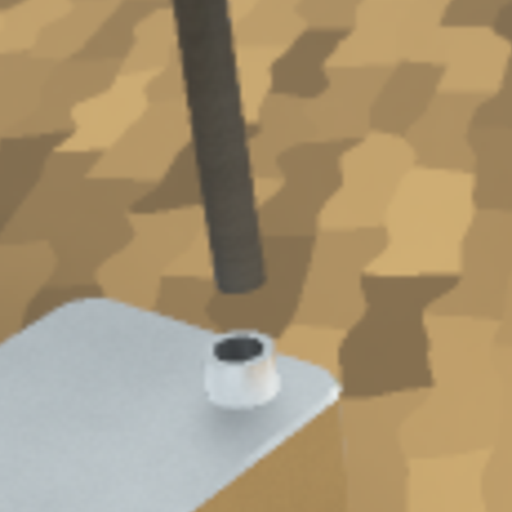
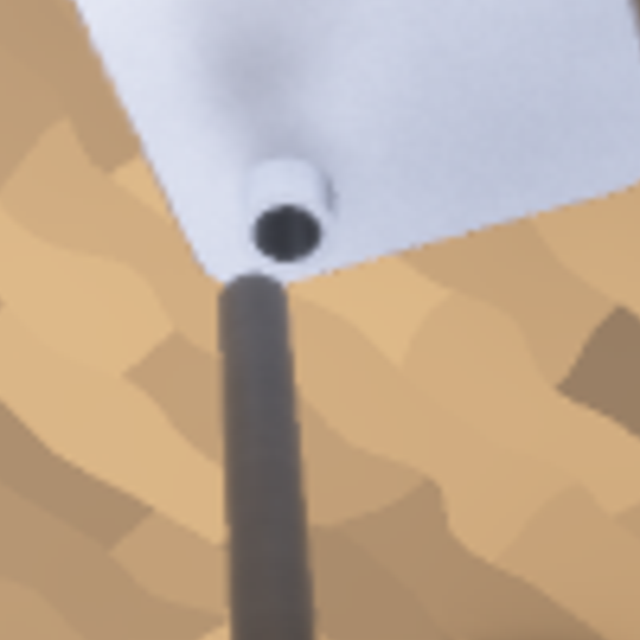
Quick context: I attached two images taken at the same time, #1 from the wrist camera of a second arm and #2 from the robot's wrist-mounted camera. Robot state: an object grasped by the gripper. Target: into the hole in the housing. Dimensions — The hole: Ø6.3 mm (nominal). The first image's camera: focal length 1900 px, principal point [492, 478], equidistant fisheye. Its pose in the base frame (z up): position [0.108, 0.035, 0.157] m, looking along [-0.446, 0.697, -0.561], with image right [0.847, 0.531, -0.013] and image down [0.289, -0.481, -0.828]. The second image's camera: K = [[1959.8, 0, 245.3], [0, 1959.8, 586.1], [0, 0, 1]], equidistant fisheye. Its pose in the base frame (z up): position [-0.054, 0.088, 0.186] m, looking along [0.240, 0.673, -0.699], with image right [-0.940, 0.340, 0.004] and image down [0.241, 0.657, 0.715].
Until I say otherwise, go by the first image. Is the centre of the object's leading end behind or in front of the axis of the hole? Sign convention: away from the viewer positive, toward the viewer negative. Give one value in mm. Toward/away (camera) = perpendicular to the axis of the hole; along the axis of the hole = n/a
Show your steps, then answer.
The first image: tip at [241, 281], hole at [238, 349]
The second image: tip at [253, 302], hole at [287, 234]
Let g be the gap along the axis, d the offset away from the first image's camera, and s the offset to the right in the first image
s ≈ 1.1 mm
In the first image it looks 7.8 mm out along the axis: 0.87 g + 0.5 d = 7.8
In the second image it looks -3.1 mm across the axis (right is positive): 0.85 d - 0.52 s = -3.1
Solving: g = 10.7 mm, d = -3.0 mm
So: -3.0
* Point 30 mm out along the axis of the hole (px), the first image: [217, 121]
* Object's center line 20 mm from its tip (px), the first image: [217, 125]
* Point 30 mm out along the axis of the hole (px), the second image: [295, 458]
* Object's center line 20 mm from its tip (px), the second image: [262, 450]
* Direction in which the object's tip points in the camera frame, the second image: [-0.03, -0.68, 0.73]
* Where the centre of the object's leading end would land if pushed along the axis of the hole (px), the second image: [252, 229]
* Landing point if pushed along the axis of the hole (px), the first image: [248, 360]
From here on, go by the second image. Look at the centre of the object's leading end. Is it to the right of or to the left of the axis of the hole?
Left
